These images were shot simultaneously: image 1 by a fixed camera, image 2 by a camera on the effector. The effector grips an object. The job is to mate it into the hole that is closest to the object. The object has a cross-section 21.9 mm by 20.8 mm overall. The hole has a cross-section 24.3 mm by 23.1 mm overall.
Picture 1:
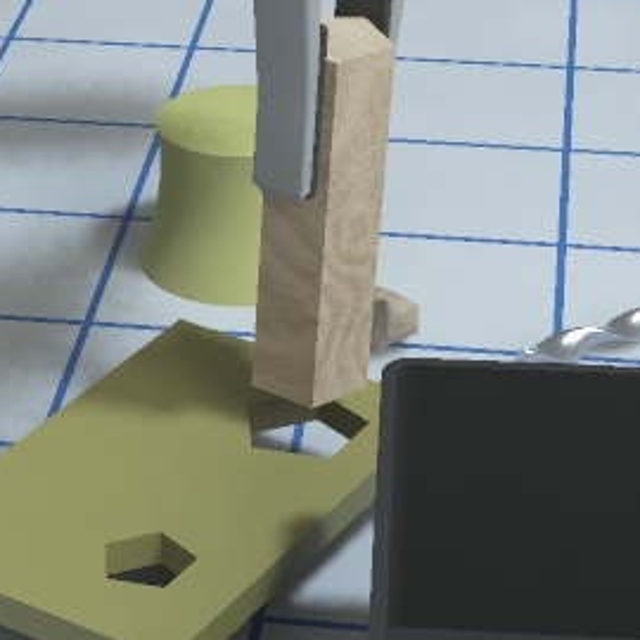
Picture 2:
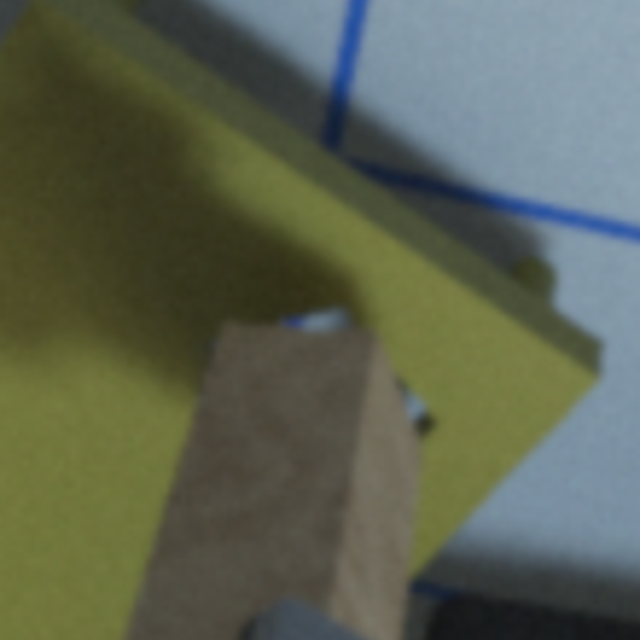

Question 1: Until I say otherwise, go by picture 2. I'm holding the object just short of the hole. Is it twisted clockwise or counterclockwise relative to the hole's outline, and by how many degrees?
Clockwise, 19 degrees.
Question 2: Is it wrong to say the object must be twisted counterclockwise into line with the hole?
No
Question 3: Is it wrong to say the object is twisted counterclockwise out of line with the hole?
Yes
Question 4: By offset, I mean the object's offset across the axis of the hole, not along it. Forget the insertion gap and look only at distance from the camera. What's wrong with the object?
Too close to the camera.
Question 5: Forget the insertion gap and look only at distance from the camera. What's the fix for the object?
Move it away from the camera.
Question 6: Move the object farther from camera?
Yes
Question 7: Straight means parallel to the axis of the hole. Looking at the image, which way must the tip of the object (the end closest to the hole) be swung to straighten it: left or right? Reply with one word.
right
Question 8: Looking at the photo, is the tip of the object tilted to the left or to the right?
To the left.
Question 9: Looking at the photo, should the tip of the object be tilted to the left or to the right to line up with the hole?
To the right.
